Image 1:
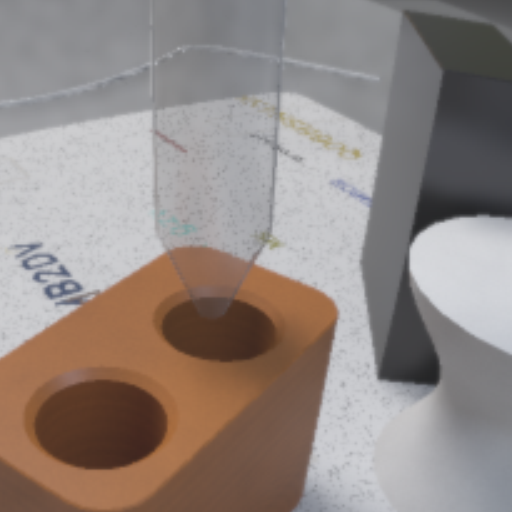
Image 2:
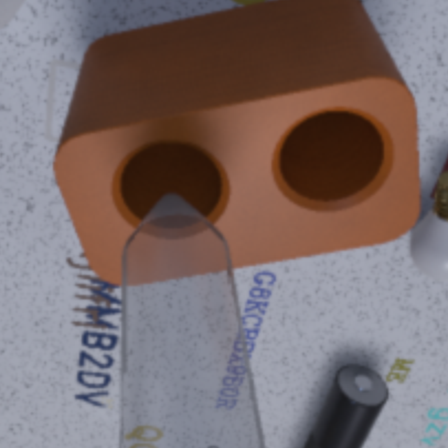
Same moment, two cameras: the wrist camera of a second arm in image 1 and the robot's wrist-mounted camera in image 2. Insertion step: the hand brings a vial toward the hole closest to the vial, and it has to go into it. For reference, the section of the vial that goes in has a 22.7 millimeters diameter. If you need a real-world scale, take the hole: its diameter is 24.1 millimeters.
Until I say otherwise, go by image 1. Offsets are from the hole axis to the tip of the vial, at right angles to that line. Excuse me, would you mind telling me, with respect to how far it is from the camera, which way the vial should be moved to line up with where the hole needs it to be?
Nearer the camera

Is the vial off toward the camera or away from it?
away

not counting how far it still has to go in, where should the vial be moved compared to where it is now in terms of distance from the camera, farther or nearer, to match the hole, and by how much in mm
nearer, 2 mm

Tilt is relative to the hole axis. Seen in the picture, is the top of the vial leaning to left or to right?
left

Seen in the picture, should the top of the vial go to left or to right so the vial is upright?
right

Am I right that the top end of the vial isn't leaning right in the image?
Yes

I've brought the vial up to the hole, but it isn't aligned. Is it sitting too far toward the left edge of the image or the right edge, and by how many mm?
The left edge, 2 mm

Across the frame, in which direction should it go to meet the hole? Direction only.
right

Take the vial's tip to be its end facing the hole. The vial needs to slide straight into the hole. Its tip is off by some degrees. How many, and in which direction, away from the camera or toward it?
3 degrees, away from the camera.
